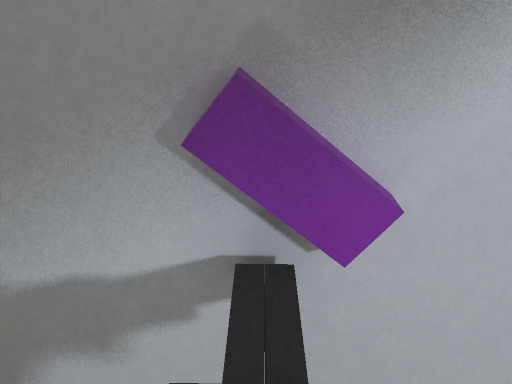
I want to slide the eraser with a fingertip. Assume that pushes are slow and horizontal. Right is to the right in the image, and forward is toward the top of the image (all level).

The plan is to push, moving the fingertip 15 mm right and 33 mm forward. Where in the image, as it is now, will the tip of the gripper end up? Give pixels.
(316, 189)

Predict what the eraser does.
It slides, and turns counterclockwise by about 35° (seen from above).

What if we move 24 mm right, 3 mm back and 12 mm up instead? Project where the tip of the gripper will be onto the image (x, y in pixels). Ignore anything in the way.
(344, 313)
